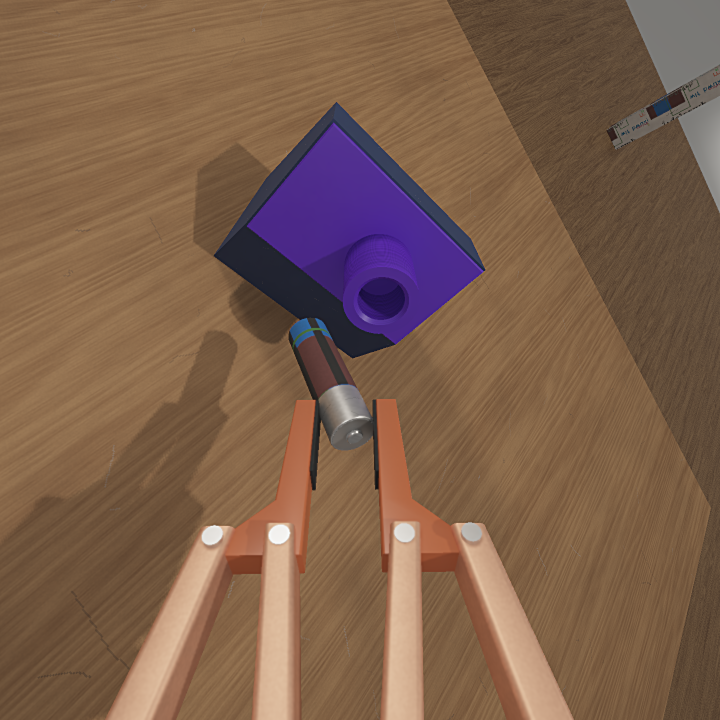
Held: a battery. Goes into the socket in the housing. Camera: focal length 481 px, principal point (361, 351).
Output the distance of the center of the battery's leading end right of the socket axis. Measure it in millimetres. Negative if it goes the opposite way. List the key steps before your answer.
Leading end at (307, 333), socket at (381, 301)
Gap along the axis ≈ 5.1 mm
Pushed straight in, it lands at (308, 325)
Its miss has a component of 72.1 px left
Scale that way ≈ 2.73 px/mm
Offset = 72.1 / 2.73 = 26.4 mm
Answer: -26.4
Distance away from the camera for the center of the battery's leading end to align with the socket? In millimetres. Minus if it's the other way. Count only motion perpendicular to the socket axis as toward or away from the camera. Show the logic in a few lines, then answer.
Leading end at (307, 333), socket at (381, 301)
Gap along the axis ≈ 5.1 mm
Pushed straight in, it lands at (308, 325)
Its miss has a component of 26.3 px farther from the camera
Scale that way ≈ 2.31 px/mm
Offset = 26.3 / 2.31 = 11.4 mm
Answer: -11.4
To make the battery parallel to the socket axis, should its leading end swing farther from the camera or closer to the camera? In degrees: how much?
4° farther
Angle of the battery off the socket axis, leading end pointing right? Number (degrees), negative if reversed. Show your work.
Leading end at (307, 333)
50 mm back along its center line: (353, 434)
If it were straight, that would be at (292, 433)
The difference has a component of 60.4 px right
At about 3.5 px/mm, that's 60.4 / 3.5 = 17.3 mm
Its back end leans asin(17.3 / 50) = 20° that way, so its leading end points left
Answer: -20
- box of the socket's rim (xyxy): [357, 280, 405, 321]
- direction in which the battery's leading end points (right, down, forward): [-0.35, -0.62, 0.70]
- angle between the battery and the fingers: 20°
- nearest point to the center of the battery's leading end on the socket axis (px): (381, 309)
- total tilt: 21°
